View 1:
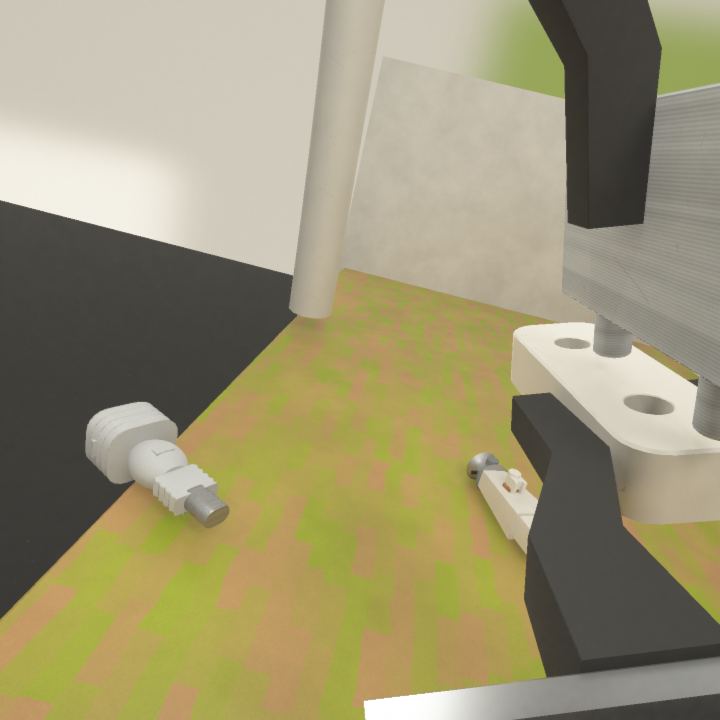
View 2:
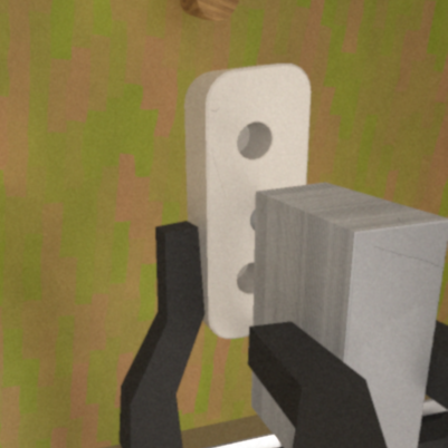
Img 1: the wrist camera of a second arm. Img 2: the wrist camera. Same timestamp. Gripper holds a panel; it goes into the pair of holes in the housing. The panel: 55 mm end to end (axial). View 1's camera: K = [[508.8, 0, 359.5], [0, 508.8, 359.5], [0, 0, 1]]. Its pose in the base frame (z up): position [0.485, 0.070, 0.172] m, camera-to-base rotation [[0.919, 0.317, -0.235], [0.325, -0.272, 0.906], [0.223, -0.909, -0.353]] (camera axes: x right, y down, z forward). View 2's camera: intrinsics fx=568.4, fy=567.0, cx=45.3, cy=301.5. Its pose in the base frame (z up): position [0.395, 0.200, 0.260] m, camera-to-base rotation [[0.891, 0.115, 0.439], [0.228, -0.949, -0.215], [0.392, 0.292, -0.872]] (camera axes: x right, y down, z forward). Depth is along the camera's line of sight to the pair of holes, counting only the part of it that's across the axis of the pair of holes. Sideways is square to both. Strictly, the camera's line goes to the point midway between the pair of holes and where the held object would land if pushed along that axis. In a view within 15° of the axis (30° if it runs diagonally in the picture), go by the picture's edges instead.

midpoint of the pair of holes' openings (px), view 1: (605, 368)
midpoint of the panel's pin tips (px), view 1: (656, 385)
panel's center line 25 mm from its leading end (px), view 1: (671, 266)
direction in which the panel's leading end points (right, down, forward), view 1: [0.11, 0.92, 0.37]
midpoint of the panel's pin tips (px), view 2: (262, 284)
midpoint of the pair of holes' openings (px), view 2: (254, 212)
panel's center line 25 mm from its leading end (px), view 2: (307, 318)
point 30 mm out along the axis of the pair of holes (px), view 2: (315, 239)
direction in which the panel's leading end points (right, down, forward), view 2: [-0.07, -0.35, 0.93]
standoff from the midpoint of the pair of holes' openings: 5 mm
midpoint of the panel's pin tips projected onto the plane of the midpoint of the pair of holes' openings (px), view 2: (255, 279)
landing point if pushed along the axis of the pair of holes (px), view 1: (653, 404)
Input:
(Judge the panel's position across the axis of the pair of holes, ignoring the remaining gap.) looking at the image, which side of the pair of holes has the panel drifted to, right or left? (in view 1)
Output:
right
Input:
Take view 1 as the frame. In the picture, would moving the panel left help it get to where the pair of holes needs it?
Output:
Yes
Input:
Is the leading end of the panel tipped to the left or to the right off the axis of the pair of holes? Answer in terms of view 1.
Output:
right
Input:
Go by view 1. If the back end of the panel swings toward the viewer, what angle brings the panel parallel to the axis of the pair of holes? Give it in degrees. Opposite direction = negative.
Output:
-1
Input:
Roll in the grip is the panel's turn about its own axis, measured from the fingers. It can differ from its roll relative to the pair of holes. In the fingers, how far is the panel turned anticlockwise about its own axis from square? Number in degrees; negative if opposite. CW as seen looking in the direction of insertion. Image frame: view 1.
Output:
1
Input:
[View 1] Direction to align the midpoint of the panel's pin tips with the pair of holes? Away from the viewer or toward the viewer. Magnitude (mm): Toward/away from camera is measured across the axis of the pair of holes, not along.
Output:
away, 17 mm
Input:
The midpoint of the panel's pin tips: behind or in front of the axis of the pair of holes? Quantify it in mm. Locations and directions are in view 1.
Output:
in front, 17 mm
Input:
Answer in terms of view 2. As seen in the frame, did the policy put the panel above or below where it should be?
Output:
Below
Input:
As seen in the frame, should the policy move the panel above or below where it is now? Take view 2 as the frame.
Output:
Above
